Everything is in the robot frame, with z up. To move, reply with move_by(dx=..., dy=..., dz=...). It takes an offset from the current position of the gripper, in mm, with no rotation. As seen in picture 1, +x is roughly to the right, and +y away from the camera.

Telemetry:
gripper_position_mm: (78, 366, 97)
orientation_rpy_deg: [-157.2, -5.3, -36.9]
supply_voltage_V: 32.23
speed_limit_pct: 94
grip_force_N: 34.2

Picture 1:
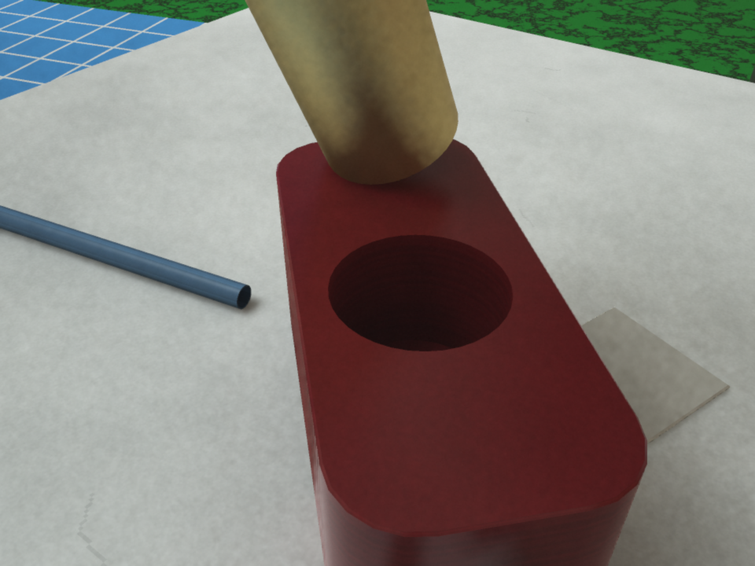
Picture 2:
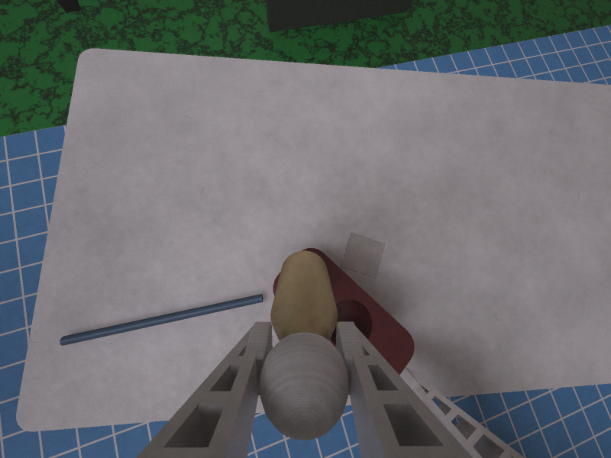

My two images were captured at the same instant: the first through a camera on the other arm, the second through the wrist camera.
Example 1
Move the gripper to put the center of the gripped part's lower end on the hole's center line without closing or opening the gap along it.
move_by(dx=4, dy=-42, dz=0)
